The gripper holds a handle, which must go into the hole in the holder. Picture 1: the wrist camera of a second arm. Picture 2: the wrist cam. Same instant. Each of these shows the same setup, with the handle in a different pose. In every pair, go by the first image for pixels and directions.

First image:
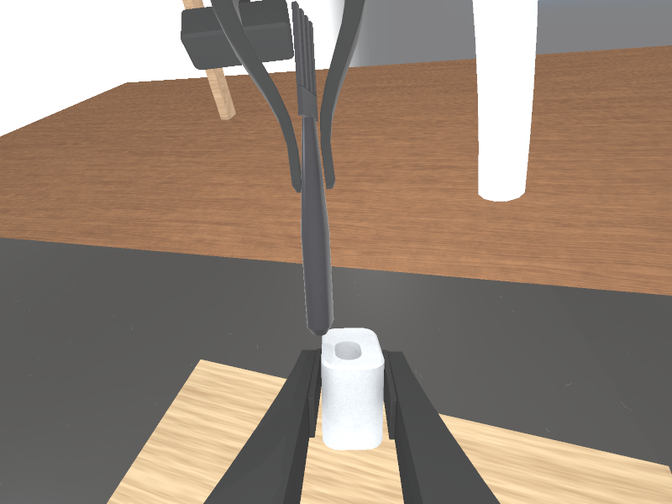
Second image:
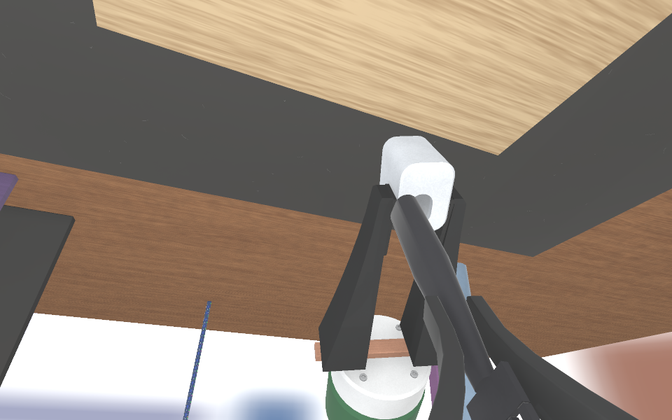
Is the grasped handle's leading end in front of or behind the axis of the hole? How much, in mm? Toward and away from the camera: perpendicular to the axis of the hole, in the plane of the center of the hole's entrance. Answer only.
6.2 mm behind
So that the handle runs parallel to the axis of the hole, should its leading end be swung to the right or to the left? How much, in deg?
2° left
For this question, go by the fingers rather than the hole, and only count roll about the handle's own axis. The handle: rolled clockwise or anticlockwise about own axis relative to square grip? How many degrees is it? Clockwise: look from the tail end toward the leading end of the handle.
16° clockwise
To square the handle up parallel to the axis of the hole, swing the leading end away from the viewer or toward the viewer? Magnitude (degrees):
0°
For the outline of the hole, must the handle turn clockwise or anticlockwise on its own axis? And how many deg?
16° anticlockwise
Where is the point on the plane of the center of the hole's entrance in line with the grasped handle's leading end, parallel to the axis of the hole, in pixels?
(321, 343)
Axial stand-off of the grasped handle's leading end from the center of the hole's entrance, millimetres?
6.2 mm

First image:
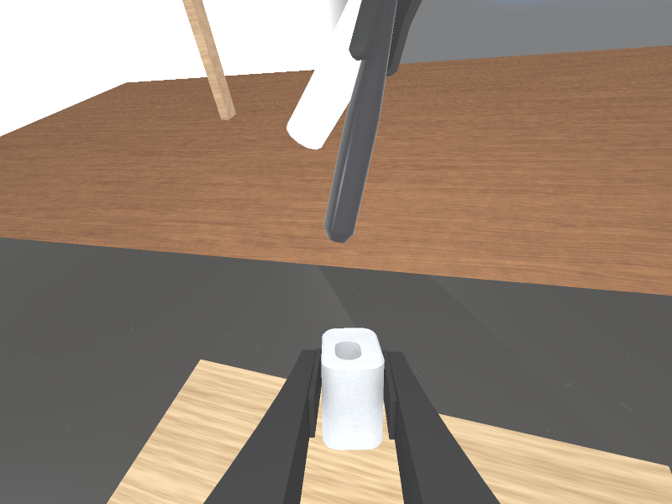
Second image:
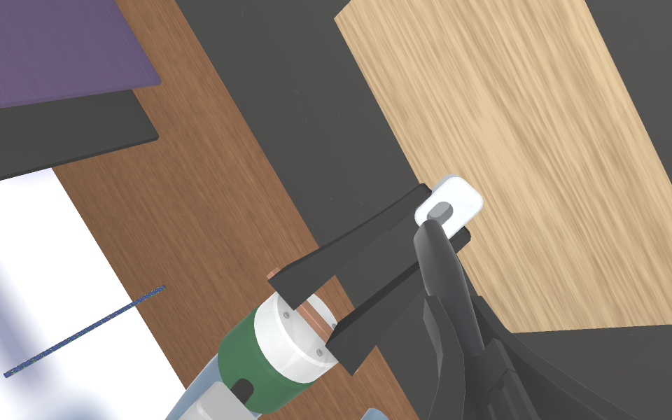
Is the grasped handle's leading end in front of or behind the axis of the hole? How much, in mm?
6.1 mm in front
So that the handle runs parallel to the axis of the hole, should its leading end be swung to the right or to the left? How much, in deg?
12° right
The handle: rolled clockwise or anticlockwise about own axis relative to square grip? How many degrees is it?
25° clockwise
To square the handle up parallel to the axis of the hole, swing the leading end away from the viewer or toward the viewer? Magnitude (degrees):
1° toward
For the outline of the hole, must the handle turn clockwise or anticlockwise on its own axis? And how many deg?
16° clockwise
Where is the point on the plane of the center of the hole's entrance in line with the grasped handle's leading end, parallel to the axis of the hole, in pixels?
(336, 356)
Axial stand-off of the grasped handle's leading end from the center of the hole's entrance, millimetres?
50.1 mm

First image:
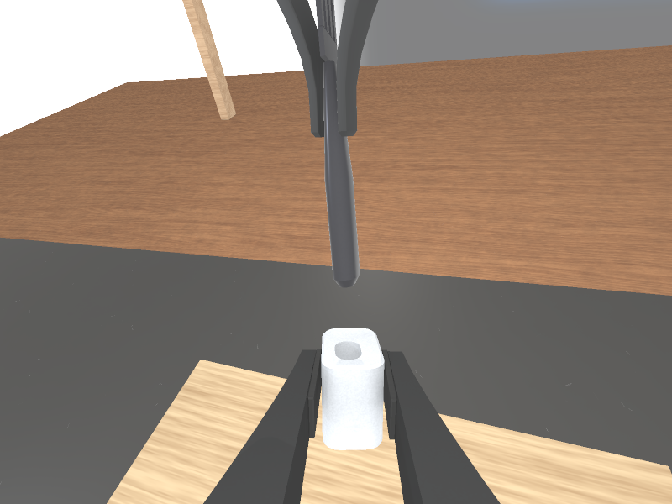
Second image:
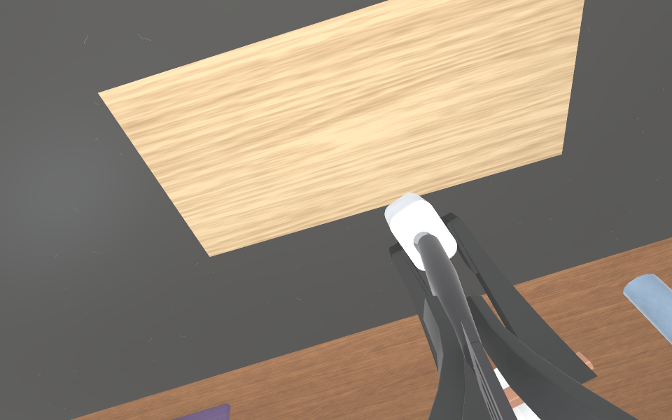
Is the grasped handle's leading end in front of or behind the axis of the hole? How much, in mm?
7.2 mm behind
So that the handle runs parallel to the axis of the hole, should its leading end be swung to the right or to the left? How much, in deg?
4° left
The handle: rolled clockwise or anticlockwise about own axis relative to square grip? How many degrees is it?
18° anticlockwise
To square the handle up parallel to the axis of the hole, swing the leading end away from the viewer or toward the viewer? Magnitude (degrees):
1° away
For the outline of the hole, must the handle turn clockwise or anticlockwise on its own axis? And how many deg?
18° anticlockwise
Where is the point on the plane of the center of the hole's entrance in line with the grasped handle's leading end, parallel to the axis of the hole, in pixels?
(347, 342)
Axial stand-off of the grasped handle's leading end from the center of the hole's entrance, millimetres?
27.7 mm

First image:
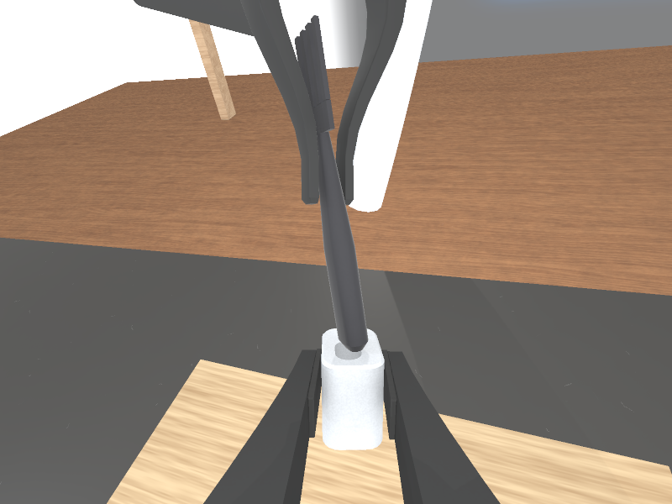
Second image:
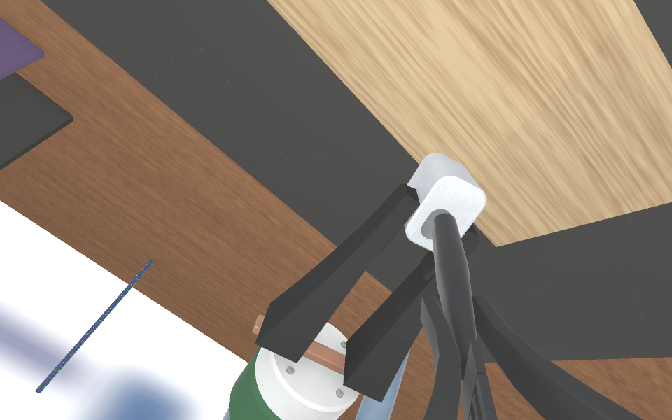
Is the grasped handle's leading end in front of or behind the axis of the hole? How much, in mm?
1.4 mm behind
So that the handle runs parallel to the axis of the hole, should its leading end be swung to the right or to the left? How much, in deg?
8° left
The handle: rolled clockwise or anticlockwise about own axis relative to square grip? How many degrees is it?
0°
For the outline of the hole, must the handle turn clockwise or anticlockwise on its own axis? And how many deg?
27° clockwise
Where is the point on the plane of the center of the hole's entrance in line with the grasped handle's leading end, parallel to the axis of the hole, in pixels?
(354, 348)
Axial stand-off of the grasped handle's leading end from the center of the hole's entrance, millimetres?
0.7 mm

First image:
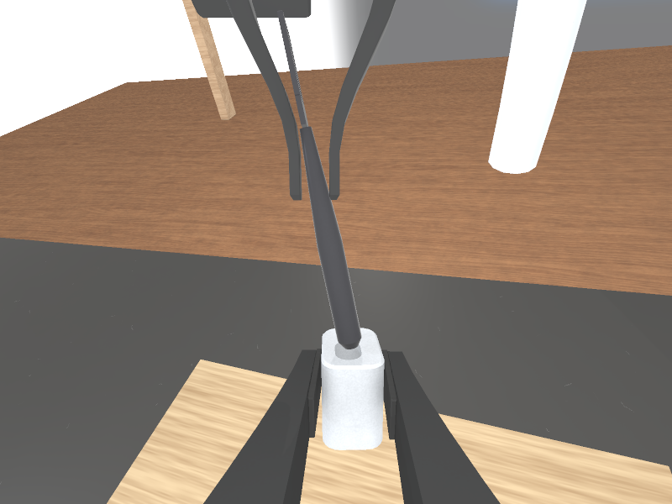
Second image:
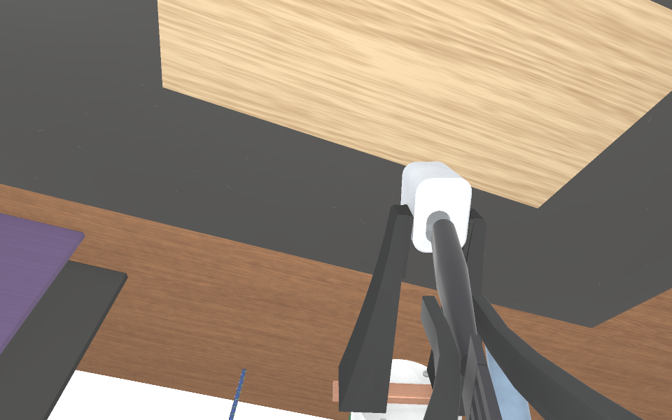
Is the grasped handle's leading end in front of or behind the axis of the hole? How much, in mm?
1.0 mm in front
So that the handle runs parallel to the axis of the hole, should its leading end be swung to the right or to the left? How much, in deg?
11° left
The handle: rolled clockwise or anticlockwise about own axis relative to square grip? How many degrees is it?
0°
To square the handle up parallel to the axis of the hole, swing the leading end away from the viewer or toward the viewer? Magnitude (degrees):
1° away
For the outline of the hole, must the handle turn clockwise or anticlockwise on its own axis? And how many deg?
1° anticlockwise
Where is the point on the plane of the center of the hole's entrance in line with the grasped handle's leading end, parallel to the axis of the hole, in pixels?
(351, 351)
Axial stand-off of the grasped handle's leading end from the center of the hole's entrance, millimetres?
3.3 mm

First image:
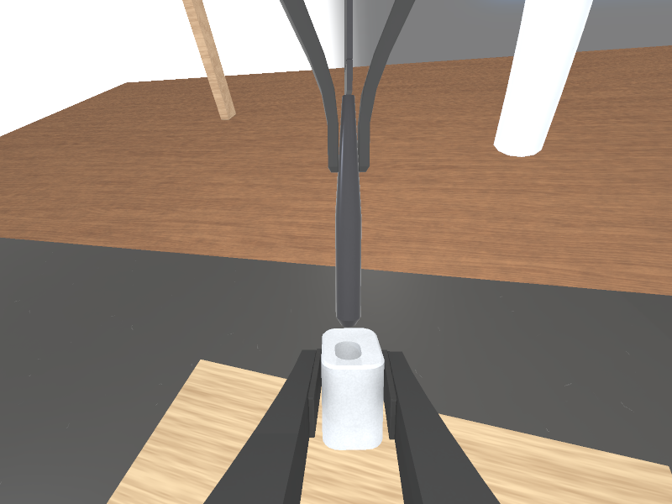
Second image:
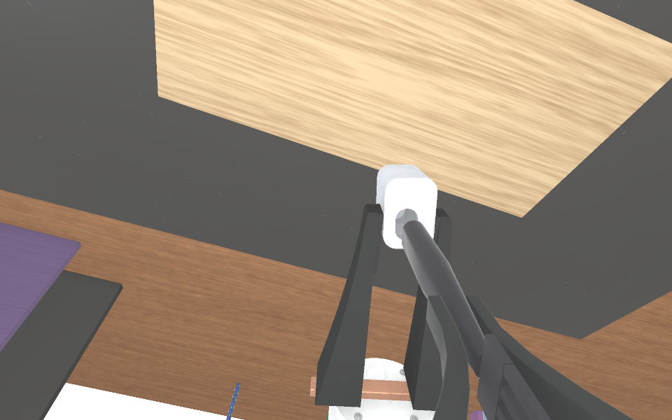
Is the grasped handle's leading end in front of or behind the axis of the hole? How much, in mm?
0.0 mm
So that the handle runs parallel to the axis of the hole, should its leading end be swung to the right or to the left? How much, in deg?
0°
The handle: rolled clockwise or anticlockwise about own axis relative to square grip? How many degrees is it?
0°
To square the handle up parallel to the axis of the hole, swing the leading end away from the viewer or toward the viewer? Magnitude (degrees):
0°
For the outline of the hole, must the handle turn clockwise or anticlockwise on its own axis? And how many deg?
0°
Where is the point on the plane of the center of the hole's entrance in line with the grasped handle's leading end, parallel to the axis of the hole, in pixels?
(347, 350)
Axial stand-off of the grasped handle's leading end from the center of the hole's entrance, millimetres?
12.9 mm
